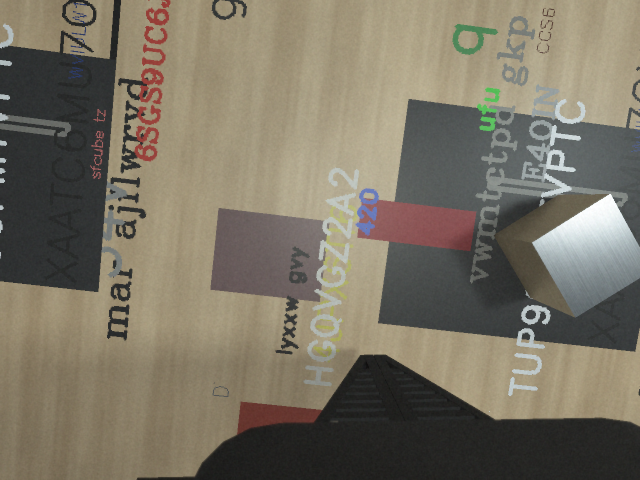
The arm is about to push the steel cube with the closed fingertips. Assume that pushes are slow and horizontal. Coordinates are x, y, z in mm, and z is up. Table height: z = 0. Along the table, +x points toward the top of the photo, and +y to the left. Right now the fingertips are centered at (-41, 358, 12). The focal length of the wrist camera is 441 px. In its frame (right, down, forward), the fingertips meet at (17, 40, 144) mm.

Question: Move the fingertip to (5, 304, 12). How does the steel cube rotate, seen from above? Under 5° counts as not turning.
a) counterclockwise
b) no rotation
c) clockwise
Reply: c

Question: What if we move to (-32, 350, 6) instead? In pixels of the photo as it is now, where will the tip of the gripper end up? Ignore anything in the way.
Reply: (395, 332)
